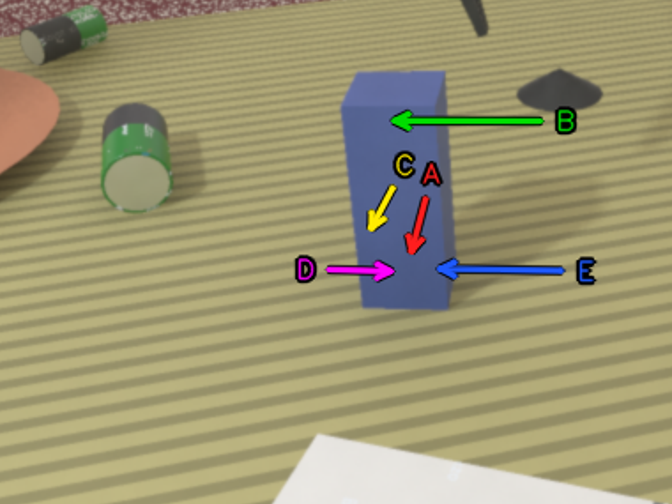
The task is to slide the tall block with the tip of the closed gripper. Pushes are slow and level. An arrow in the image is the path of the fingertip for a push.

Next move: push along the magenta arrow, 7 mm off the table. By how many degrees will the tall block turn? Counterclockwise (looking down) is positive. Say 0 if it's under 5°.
0
